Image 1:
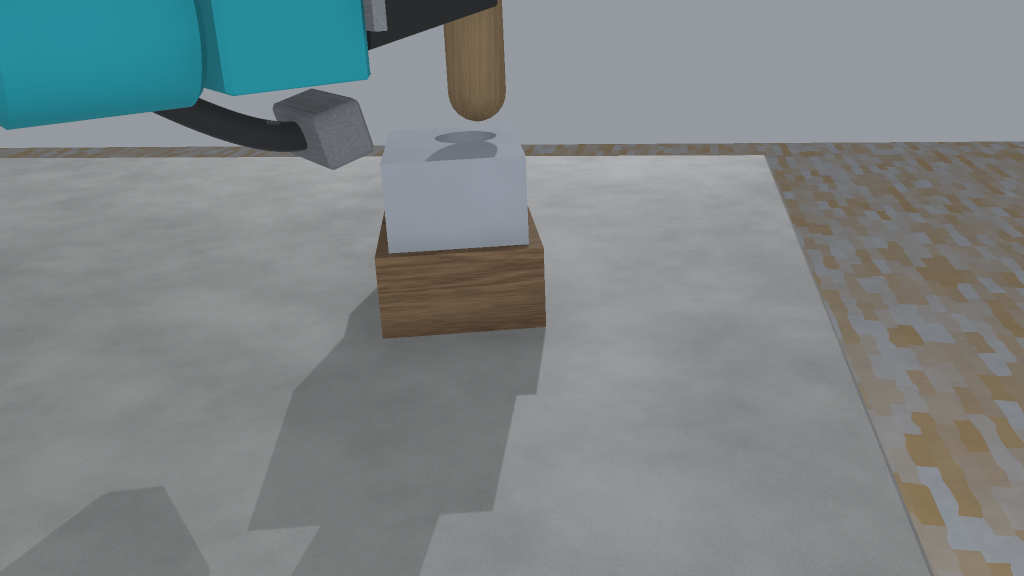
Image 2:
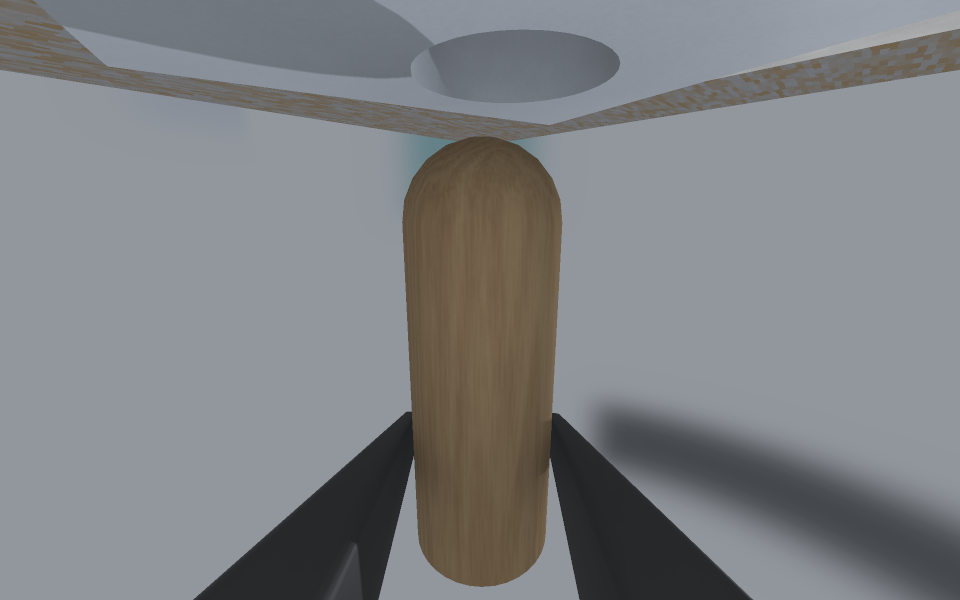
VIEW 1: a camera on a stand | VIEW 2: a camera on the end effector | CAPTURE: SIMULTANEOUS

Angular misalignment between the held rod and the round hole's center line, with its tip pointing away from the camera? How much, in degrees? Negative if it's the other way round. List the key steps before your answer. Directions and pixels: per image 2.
Tip at (482, 139)
50 mm back along its center line: (481, 389)
If it were straight, that would be at (481, 389)
The difference has a component of 0.0 px towards the camera
At about 2.25 px/mm, that's 0.0 / 2.25 = 0.0 mm
Its tail end leans asin(0.0 / 50) = 0° that way
Final answer: 0
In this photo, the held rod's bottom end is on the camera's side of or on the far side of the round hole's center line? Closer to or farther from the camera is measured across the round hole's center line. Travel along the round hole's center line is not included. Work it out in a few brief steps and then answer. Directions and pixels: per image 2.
Image 2: tip at (482, 139), round hole at (512, 75)
Image 1: tip at (478, 120), round hole at (465, 136)
Let g be the gap along the axis, d the offset away from image 2's camera, and s the offset to the right in image 2
s ≈ -5.1 mm
In image 2 it looks 9.7 mm out along the axis: 0.96 g + 0.29 d + 0.01 s = 9.7
In image 1 it looks 7.3 mm across the axis (right is positive): 0.84 d - 0.55 s = 7.3
Solving: g = 8.5 mm, d = 5.4 mm
Final answer: Far side
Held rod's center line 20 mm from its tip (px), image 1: (476, 81)
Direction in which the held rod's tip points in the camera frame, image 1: [0.04, 0.93, 0.35]
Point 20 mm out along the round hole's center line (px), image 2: (510, 204)
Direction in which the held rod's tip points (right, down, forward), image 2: [0.00, -0.97, -0.25]
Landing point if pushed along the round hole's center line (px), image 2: (482, 86)
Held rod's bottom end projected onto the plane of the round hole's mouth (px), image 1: (479, 136)
